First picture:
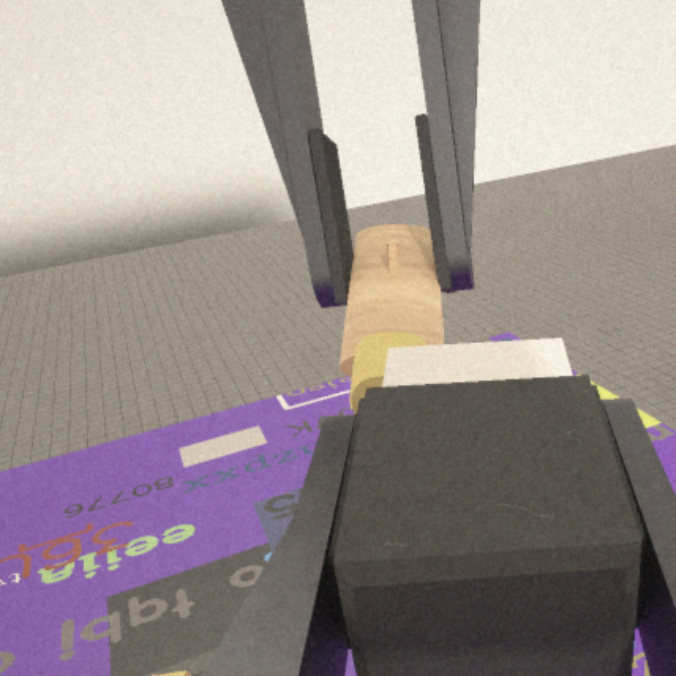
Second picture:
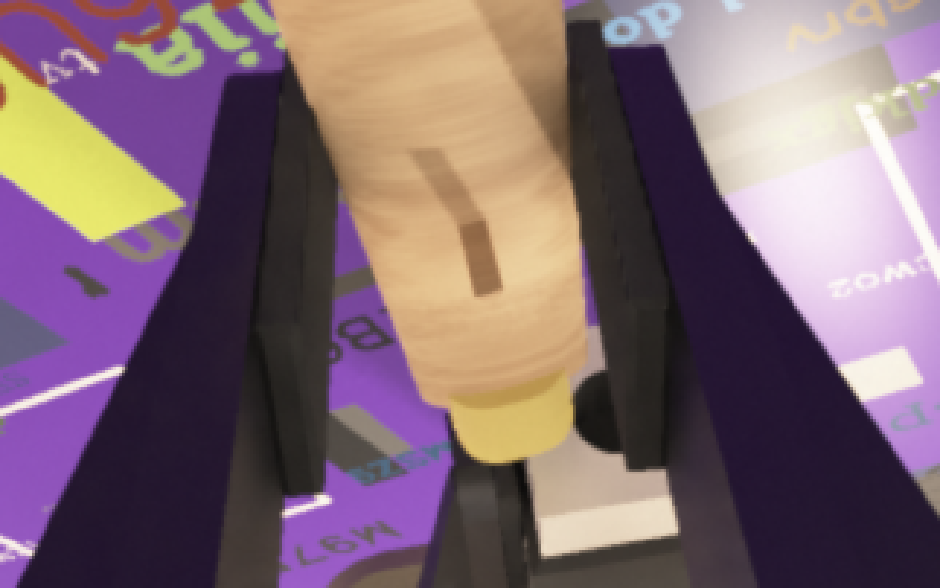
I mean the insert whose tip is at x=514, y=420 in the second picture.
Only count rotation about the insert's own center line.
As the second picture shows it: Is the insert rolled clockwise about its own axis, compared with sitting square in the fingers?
No
